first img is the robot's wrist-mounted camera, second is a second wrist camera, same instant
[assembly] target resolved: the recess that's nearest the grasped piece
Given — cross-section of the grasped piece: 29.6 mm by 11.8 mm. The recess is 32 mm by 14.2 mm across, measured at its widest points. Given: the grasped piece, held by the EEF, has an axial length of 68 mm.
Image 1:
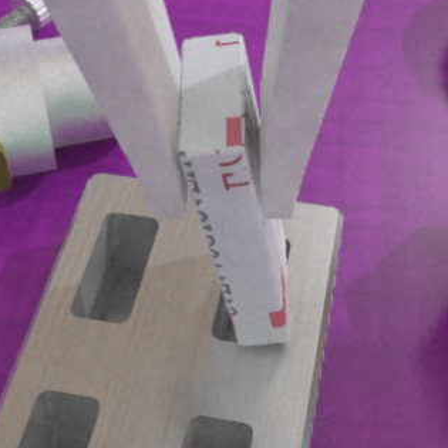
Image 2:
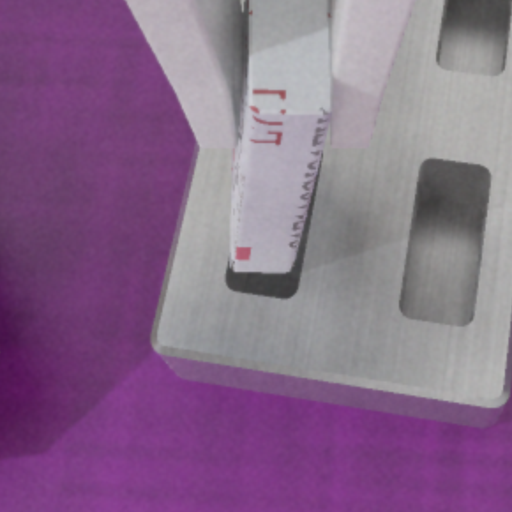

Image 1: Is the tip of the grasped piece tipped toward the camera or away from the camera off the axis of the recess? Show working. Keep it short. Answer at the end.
If it were straight, the grasped piece would be seen about 36° from end-on
It's seen about 33° from end-on
Its rear end leans 36 - 33 = 3° toward the camera, so its tip points away from the camera
Answer: Away

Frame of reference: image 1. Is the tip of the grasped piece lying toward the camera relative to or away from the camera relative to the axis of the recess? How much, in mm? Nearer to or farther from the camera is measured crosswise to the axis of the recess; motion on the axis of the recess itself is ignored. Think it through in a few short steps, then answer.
Image 1: tip at (262, 288), recess at (252, 286)
Image 2: tip at (261, 198), recess at (275, 214)
Let g be the gap along the axis, d the offset away from image 1's camera, and s the offset to the right in image 1
s ≈ 2.4 mm
In image 1 it looks -0.5 mm out along the axis: 0.59 g + 0.81 d - 0.01 s = -0.5
In image 2 it looks 3.6 mm out along the axis: 0.32 g - 0.9 d + 0.3 s = 3.6
Solving: g = 2.4 mm, d = -2.3 mm
Answer: Toward, 2.3 mm

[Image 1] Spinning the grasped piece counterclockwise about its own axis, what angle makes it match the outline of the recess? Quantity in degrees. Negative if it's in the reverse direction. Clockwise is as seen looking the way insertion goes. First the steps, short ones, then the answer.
Across its tip, its midline runs from (239, 290) to (285, 286)
Matched to the recess, that would run from (240, 287) to (285, 290)
So it's rolled about 11° counterclockwise
Answer: -11

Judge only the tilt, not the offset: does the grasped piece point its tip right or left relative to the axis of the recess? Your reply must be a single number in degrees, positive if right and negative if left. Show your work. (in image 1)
Tip at (262, 288)
50 mm back along its center line: (227, 153)
If it were straight, that would be at (268, 139)
The difference has a component of 40.3 px left
At about 5.1 px/mm, that's 40.3 / 5.1 = 7.9 mm
Its rear end leans asin(7.9 / 50) = 9° that way, so its tip points right
Answer: 9

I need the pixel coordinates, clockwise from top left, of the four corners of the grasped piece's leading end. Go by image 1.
(239, 240), (283, 235), (288, 340), (240, 345)

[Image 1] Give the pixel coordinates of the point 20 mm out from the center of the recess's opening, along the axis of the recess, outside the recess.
(253, 233)

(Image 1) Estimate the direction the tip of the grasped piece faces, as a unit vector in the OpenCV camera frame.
[0.13, 0.64, 0.76]

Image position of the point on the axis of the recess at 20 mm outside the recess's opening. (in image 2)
(264, 180)

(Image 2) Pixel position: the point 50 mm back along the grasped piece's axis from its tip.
(281, 78)

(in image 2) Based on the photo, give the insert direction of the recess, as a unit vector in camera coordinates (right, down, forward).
[0.03, 0.42, 0.91]

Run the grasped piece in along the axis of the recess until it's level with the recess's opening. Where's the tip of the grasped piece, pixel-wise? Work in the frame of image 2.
(263, 202)

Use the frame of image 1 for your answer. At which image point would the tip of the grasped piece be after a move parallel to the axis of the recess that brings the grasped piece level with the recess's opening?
(262, 294)

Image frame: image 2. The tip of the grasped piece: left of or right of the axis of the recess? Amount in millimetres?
Left, 1.6 mm
